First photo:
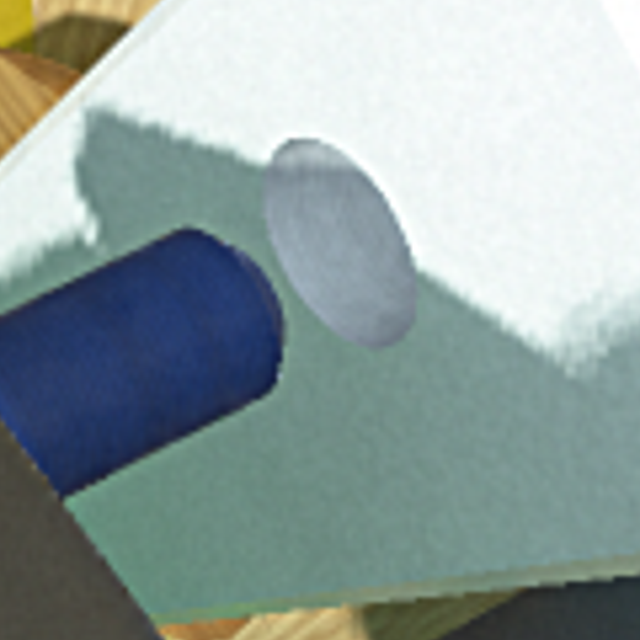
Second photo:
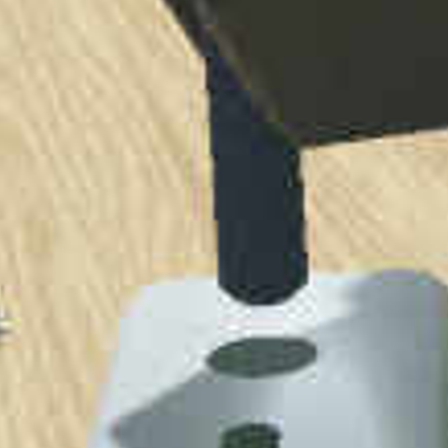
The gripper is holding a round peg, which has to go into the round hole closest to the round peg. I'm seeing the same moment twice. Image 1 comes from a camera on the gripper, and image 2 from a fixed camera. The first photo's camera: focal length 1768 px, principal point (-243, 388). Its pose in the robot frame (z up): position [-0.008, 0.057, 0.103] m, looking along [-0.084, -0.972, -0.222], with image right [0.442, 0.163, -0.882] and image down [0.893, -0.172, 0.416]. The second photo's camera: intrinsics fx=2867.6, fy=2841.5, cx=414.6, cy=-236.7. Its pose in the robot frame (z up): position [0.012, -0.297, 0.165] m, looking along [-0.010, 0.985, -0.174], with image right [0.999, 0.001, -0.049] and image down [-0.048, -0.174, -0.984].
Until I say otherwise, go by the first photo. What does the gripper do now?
It's lined up and straight, so push it straight in.
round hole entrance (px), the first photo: (336, 244)
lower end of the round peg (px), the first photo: (245, 300)
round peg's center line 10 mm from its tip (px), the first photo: (71, 386)
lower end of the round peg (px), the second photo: (264, 296)
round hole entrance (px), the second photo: (262, 356)
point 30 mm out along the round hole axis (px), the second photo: (245, 72)
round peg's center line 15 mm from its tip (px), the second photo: (256, 154)
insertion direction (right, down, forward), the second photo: [0.05, 0.98, 0.17]
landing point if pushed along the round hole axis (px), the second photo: (268, 353)
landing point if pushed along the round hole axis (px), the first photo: (348, 250)

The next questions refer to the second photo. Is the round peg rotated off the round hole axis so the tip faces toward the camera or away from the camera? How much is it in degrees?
0°

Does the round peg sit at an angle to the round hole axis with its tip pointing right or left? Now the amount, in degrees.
0°
